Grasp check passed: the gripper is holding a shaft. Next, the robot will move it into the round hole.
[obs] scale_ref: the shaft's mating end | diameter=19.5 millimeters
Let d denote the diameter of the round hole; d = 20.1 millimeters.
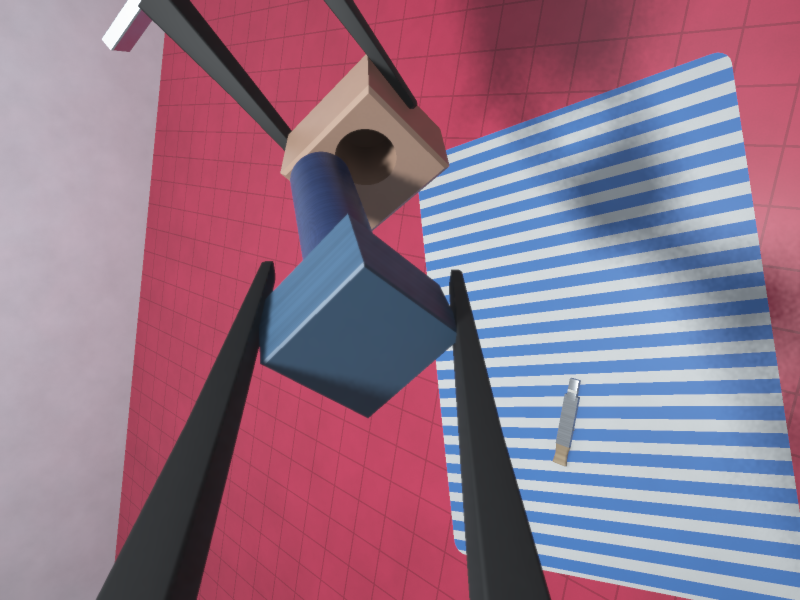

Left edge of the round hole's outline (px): (334, 155)
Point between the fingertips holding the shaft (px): (362, 273)
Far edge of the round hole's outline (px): (363, 185)
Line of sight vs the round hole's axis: 27°
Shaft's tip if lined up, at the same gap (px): (365, 163)

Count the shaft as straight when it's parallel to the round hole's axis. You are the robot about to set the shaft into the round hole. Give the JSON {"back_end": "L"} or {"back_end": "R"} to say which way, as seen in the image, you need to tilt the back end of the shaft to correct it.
{"back_end": "L"}
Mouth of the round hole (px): (365, 158)
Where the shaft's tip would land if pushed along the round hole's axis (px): (320, 172)
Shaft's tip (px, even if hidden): (320, 178)
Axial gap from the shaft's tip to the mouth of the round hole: 3.9 mm

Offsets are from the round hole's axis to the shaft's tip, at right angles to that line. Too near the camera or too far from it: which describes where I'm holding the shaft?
Too far from it.
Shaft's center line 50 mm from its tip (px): (341, 258)

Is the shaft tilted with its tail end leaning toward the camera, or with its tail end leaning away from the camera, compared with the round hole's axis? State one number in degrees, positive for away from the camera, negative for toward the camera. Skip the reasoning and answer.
-6
